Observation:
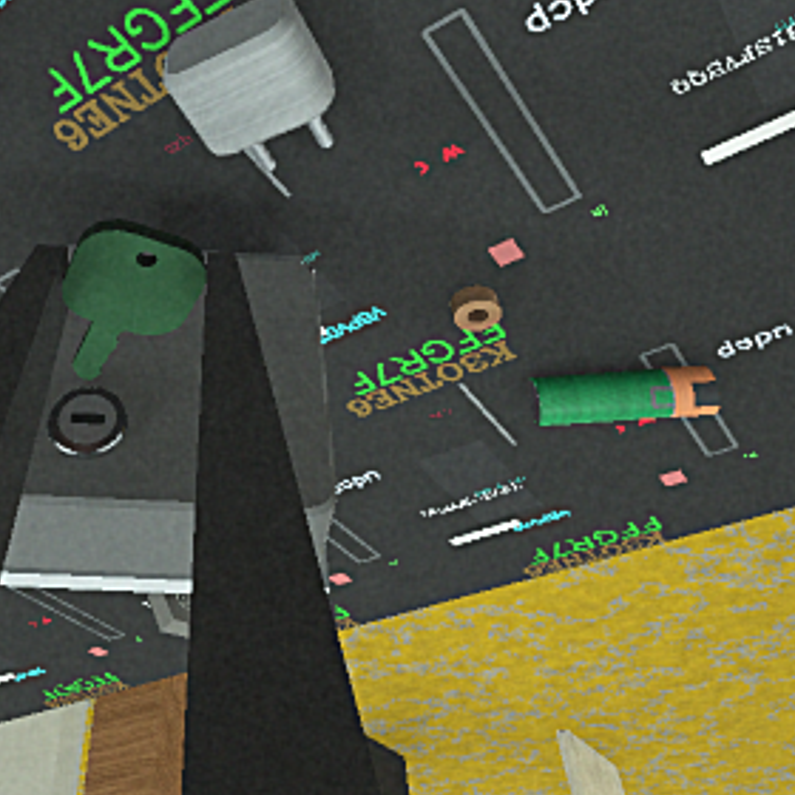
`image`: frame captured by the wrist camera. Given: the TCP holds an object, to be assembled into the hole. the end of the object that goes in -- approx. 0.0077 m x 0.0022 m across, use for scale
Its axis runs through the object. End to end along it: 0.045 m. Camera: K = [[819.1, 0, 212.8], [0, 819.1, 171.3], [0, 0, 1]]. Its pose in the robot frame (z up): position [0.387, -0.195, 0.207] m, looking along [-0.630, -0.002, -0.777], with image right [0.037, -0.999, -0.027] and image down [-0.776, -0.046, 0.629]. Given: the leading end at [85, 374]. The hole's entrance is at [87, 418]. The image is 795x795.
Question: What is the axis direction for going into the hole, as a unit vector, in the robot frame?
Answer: [-1.00, 0.00, 0.00]
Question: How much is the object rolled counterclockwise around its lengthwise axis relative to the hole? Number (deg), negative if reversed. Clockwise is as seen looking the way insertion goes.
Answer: 0
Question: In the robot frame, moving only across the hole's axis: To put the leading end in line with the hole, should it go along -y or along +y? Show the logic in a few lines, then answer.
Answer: Move right ≈ -0.6 mm, along [0.00, -0.97, -0.23]
Move to the far side ≈ 4.0 mm, along [0.00, 0.23, -0.97]
y: -0.6 × -0.97 + 4.0 × 0.23 = 1.5 mm
So: +y
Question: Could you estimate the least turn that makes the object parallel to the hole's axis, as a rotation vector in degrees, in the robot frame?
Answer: [0, -2, 21]
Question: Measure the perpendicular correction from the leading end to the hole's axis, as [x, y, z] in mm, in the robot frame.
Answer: [0.0, 1.5, -3.8]
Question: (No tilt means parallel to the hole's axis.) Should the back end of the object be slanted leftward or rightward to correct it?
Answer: It should be slanted leftward.
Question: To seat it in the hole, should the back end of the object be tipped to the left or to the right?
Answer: left
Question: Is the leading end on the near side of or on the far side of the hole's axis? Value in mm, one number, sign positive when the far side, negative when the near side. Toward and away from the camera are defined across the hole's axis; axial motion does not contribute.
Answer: -4.0
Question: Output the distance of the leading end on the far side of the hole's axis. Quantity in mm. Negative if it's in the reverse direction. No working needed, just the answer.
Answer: -4.0
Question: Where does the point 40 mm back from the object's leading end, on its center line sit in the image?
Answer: [148, 252]
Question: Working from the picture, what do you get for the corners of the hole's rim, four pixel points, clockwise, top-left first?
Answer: [70, 412], [105, 414], [104, 424], [68, 423]
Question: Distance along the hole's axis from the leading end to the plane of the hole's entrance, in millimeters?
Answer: 22.0 mm
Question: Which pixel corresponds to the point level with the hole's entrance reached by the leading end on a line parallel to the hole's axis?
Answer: [91, 432]
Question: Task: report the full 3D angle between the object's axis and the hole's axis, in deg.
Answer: 21 degrees
